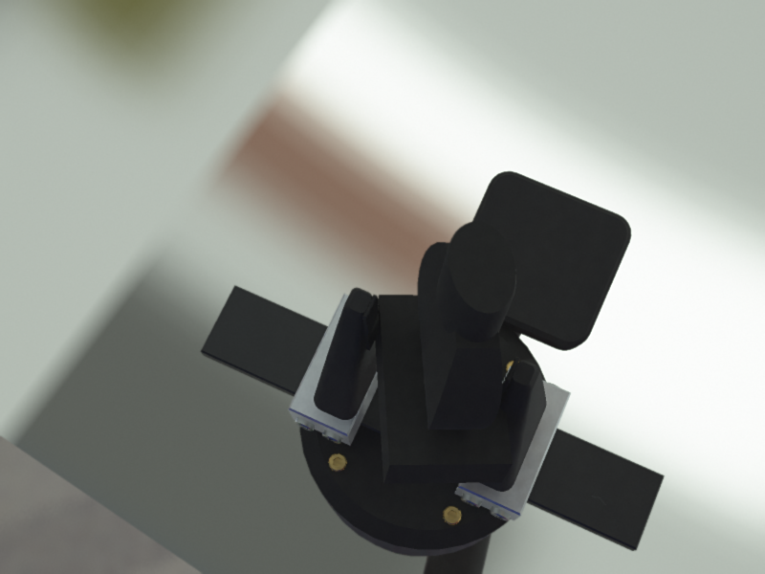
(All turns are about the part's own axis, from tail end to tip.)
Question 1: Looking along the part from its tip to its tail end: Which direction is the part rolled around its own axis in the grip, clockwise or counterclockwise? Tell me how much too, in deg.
counterclockwise, 27°
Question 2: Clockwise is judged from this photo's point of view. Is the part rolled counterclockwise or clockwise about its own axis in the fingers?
counterclockwise
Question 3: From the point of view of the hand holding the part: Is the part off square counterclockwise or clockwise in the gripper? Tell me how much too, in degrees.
clockwise, 27°
